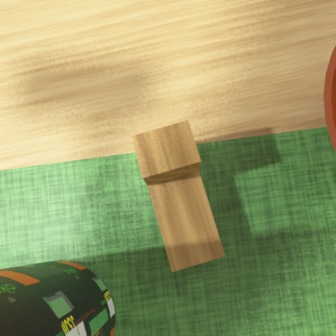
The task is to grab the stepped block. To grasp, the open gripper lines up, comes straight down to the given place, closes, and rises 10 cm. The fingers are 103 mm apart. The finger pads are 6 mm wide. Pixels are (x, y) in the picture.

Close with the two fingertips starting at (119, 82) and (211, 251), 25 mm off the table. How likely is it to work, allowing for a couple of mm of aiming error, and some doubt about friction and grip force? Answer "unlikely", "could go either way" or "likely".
likely
